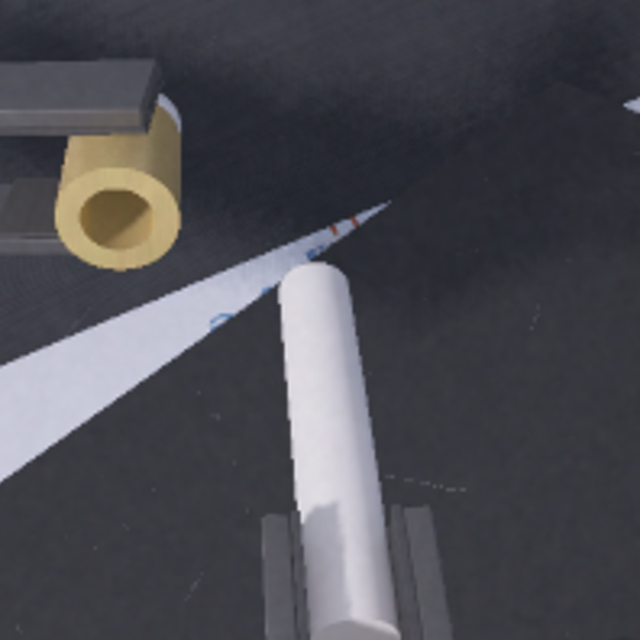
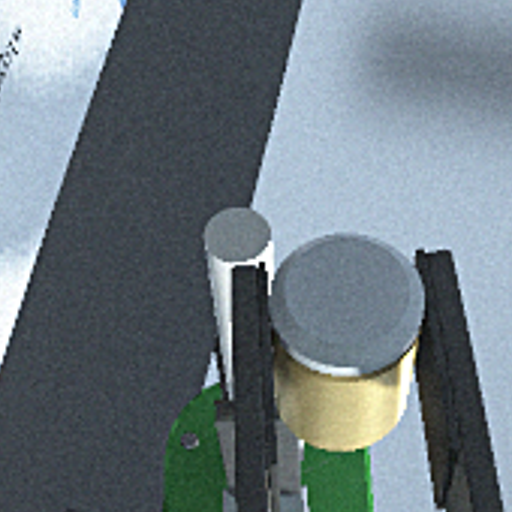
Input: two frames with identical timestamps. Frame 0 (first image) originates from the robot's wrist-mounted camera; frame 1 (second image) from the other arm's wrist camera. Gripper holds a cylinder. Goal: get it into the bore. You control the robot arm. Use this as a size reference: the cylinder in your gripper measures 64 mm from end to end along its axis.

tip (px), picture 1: [313, 290]
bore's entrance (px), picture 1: [117, 219]
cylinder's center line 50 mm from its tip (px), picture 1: [344, 550]
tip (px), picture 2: [237, 234]
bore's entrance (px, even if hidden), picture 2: [340, 390]
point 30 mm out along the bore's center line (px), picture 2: [335, 464]
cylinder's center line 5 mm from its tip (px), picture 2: [239, 252]
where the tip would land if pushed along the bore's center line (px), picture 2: [236, 227]
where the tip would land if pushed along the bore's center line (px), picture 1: [312, 282]
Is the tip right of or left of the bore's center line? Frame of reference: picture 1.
right
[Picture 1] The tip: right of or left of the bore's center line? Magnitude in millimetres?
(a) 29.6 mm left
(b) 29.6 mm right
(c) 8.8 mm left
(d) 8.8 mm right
b
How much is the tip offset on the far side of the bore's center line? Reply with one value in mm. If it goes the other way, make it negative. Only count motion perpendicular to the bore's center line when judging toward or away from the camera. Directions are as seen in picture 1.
12.6
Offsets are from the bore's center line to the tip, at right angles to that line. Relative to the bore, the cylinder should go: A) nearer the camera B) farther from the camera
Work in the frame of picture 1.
A
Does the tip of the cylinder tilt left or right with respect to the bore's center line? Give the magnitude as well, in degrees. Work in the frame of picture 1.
0°
